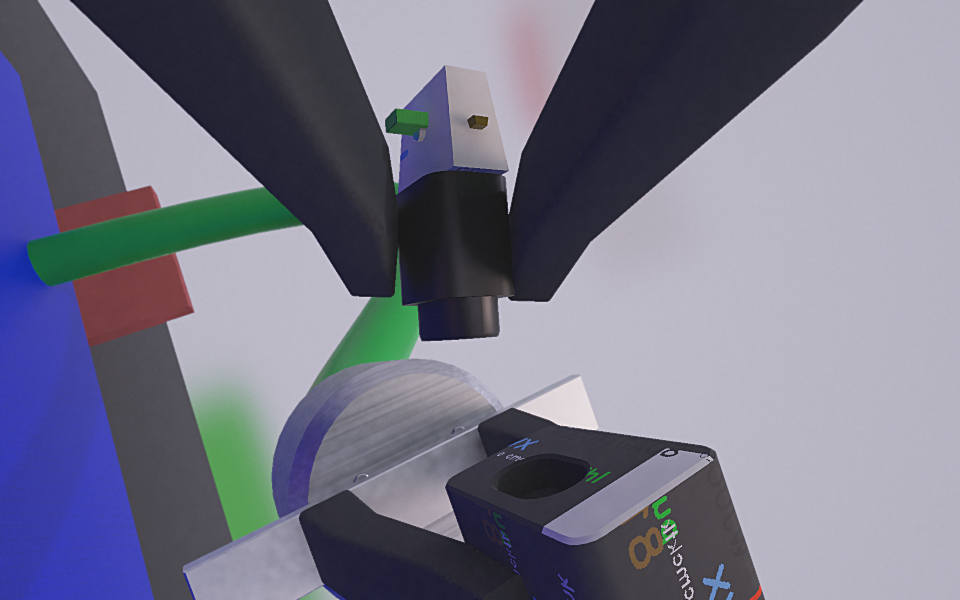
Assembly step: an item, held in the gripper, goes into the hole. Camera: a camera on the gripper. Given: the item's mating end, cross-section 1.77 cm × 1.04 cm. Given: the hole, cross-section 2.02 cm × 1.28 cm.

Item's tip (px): (458, 339)
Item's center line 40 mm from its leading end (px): (442, 107)
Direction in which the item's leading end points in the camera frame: [0.07, 1.00, -0.05]
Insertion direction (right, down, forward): [0.33, 0.94, 0.04]
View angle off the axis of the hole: 69.5°
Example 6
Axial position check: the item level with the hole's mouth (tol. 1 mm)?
No
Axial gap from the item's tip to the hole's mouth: 27 mm
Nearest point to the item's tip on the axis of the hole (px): (486, 327)
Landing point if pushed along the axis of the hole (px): (511, 489)
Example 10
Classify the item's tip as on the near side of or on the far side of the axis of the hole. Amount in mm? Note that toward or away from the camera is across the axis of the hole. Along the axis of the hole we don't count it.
Near side, 2 mm
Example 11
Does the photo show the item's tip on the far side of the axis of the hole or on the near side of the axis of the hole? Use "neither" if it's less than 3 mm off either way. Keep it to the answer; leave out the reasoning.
neither
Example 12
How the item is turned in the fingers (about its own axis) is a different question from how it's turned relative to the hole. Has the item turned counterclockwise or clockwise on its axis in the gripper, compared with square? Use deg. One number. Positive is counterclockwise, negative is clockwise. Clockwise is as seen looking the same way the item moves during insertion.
25.5
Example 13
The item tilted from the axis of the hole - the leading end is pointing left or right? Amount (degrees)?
Left, 15.4°
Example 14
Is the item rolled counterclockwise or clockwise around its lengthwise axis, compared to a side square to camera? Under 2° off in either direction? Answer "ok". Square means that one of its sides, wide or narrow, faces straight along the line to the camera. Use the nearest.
Counterclockwise
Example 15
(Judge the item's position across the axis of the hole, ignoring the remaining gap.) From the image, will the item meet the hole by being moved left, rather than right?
No
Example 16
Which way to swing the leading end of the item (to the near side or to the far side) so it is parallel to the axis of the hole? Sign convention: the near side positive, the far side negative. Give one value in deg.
-5.1
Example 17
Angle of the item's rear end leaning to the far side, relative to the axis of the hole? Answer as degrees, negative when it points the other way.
5.1
